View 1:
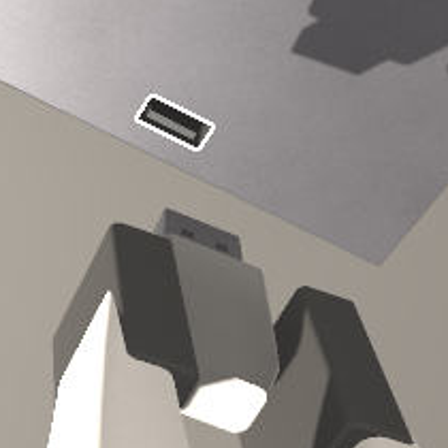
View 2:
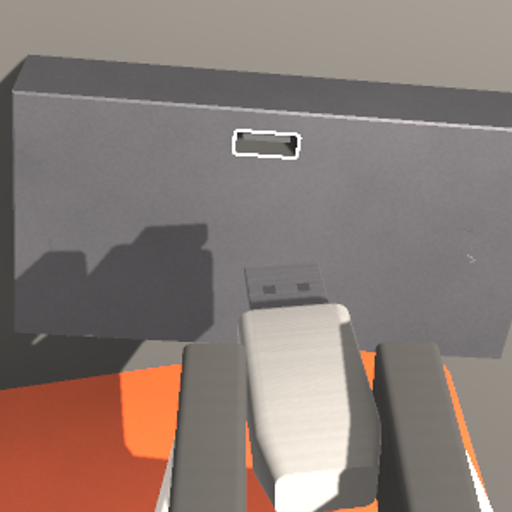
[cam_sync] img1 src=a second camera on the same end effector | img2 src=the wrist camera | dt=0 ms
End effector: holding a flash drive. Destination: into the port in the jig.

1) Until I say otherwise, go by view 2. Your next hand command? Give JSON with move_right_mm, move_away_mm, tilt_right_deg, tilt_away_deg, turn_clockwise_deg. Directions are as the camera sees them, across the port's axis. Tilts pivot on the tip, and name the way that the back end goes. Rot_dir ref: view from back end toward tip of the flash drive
{"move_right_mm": -0.6, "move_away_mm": -0.4, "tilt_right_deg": -5, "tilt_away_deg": -1, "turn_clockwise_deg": 6}

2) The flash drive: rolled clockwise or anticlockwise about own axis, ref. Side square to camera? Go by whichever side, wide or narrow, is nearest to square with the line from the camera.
clockwise
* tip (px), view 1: (196, 233)
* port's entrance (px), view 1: (175, 122)
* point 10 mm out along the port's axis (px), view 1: (180, 148)
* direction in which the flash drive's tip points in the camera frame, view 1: [0.10, -0.52, 0.85]
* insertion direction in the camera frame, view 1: [0.02, -0.56, 0.83]
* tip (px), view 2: (281, 275)
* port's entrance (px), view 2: (266, 144)
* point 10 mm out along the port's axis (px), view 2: (268, 172)
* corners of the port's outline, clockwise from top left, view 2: (236, 131), (298, 136), (295, 156), (234, 152)
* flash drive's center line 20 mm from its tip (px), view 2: (301, 370)
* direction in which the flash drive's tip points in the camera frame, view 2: [-0.12, -0.43, 0.90]
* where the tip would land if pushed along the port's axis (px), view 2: (269, 145)
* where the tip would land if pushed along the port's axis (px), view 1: (172, 119)

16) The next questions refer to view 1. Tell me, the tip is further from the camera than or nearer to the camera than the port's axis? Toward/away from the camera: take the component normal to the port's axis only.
nearer

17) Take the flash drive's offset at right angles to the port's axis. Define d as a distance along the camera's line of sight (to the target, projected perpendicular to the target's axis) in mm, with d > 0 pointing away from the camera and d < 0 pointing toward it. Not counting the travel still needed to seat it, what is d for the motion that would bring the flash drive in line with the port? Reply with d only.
0.7
